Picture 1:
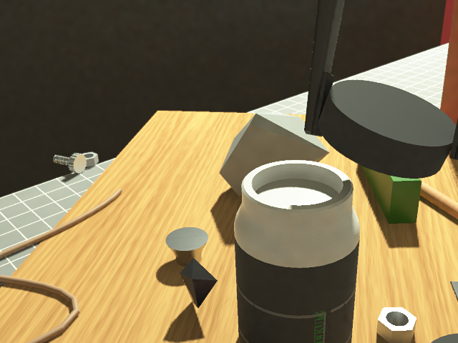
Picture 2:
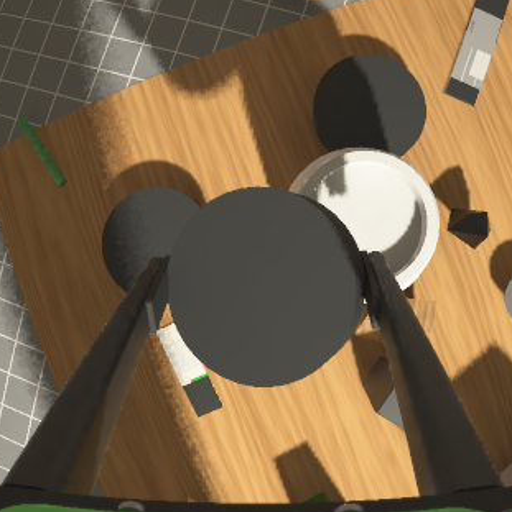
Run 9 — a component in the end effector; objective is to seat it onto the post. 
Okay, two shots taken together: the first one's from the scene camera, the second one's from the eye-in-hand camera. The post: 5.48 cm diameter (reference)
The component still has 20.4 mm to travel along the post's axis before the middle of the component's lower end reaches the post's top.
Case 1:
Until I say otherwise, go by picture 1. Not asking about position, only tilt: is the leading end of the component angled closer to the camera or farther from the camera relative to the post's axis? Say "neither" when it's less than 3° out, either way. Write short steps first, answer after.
Leading end at x=379, y=141
10 mm back along its center line: x=387, y=123
If it were straight, that would be at x=381, y=121
The difference has a component of 0.6 px closer to the camera
At about 0.78 px/mm, that's 0.6 / 0.78 = 0.8 mm
Its tail end leans asin(0.8 / 10) = 5° that way, so its leading end points farther from the camera
So: farther

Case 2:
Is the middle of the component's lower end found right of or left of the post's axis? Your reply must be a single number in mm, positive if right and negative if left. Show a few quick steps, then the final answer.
Leading end at x=379, y=141, post at x=296, y=182
Gap along the axis ≈ 20.4 mm
Pushed straight on, it lands at x=376, y=179
Its miss has a component of 78.9 px right
Scale that way ≈ 2.06 px/mm
Offset = 78.9 / 2.06 = 38.3 mm
So: 38.3

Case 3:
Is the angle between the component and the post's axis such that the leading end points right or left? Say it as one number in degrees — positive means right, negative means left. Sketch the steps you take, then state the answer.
Leading end at x=379, y=141
10 mm back along its center line: x=387, y=123
If it were straight, that would be at x=381, y=121
The difference has a component of 6.2 px right
At about 2.22 px/mm, that's 6.2 / 2.22 = 2.8 mm
Its tail end leans asin(2.8 / 10) = 16° that way, so its leading end points left
So: -16

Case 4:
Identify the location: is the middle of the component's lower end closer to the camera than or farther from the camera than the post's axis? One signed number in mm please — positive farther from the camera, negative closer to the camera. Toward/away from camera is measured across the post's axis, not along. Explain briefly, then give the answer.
Leading end at x=379, y=141, post at x=296, y=182
Gap along the axis ≈ 20.4 mm
Pushed straight on, it lands at x=376, y=179
Its miss has a component of 7.7 px farther from the camera
Scale that way ≈ 0.92 px/mm
Offset = 7.7 / 0.92 = 8.4 mm
So: 8.4
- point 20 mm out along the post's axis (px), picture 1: x=297, y=145
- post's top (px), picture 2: x=367, y=222
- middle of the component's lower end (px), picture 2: x=274, y=283
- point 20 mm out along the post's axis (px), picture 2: x=374, y=219
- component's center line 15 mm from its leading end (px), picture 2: x=257, y=287
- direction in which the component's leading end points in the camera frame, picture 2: [0.32, 0.00, 0.95]
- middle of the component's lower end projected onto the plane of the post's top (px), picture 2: x=276, y=280
